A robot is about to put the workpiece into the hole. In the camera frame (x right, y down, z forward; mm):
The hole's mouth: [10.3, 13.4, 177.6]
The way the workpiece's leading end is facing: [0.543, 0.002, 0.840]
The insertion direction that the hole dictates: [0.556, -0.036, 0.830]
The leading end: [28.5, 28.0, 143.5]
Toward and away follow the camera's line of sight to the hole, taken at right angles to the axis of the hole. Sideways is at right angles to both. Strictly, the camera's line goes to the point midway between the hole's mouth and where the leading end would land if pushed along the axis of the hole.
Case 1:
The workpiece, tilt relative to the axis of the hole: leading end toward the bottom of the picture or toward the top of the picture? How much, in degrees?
down, 1.7 deg

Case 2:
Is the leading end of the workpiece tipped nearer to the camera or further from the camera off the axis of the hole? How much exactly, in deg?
further, 1.6 deg

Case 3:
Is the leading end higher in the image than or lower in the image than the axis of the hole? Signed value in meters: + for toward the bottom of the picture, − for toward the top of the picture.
0.024

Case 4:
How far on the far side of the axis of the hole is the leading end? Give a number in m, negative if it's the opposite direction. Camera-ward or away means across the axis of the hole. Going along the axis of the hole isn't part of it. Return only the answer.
-0.028
